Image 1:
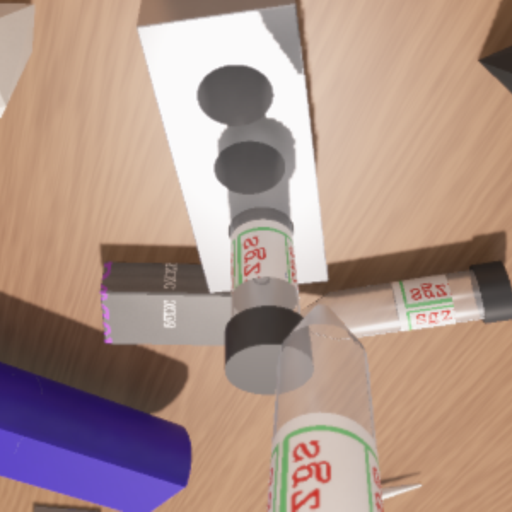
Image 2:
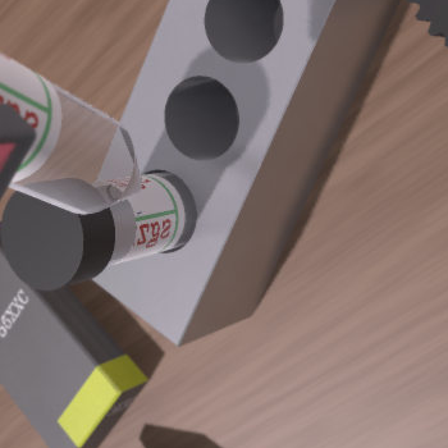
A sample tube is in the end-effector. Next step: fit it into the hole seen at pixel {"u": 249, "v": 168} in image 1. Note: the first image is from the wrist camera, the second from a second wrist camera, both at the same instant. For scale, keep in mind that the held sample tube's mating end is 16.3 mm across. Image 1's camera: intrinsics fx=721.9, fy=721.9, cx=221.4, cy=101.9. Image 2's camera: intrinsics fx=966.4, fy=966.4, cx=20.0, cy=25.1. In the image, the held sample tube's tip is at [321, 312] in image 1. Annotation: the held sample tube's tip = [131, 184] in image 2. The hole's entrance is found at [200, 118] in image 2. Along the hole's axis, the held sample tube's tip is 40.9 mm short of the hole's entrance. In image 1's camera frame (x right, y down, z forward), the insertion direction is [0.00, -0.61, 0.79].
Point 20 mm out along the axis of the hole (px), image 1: [251, 229]
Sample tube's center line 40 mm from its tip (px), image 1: [324, 474]
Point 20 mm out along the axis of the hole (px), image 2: [148, 122]
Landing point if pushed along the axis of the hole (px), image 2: [244, 165]
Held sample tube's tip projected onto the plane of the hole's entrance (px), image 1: [303, 173]

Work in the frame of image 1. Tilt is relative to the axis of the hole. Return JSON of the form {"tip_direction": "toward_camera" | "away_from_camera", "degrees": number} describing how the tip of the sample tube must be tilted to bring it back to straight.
{"tip_direction": "toward_camera", "degrees": 18}

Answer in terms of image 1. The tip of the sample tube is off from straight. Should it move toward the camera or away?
toward

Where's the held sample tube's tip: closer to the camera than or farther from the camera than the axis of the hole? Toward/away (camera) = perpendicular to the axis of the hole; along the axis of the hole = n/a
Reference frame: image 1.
Farther

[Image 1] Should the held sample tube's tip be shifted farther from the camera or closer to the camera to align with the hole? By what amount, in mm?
Closer, 3 mm

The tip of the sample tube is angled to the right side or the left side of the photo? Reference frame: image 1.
It is angled to the right side.

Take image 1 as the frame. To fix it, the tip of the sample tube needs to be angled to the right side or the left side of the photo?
It needs to be angled to the left side.
